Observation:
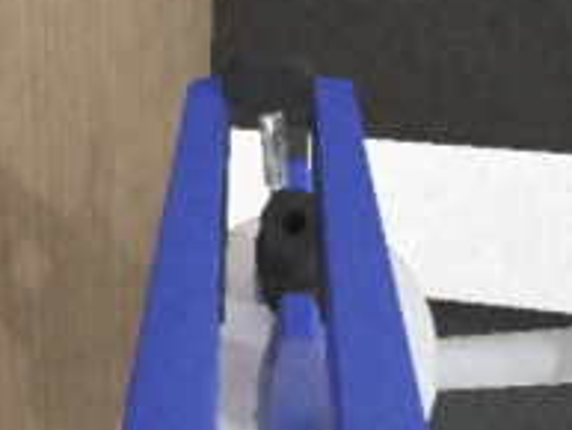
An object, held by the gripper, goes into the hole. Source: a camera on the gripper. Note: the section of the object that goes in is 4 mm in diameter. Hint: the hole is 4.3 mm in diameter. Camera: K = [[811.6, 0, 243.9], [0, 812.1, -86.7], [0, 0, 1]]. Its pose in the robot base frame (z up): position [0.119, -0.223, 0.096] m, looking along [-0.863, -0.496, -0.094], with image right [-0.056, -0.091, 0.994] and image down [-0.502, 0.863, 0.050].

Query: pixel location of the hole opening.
(294, 222)

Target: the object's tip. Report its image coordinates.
(275, 181)

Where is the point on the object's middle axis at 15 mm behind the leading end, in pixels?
(271, 112)

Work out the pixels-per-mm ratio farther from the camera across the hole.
6.0

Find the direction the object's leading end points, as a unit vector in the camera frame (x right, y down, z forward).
[0.07, 0.88, 0.47]

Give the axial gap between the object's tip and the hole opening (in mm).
4

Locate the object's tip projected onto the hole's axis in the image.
(293, 212)

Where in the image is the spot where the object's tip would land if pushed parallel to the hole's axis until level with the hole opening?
(276, 191)

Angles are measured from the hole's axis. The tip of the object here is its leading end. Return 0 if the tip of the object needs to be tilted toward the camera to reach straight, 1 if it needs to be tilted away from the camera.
1

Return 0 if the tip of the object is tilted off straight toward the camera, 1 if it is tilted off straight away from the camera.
0

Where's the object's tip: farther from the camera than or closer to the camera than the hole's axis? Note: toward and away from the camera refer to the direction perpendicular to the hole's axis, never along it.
Farther

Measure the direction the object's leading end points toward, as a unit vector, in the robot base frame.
[-0.85, 0.52, 0.07]

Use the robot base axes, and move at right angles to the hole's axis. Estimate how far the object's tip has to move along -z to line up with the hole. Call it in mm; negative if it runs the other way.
-3

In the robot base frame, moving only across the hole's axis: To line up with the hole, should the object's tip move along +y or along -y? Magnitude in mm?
5 mm +y

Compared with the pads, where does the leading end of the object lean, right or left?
Right

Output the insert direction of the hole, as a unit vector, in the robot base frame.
[-0.98, 0.19, 0.03]
